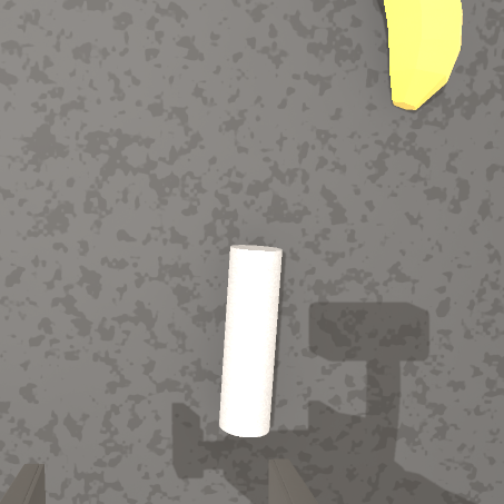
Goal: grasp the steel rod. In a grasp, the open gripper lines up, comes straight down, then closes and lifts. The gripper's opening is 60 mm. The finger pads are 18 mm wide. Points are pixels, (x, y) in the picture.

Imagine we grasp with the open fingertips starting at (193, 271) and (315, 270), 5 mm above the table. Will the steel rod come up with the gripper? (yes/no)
yes
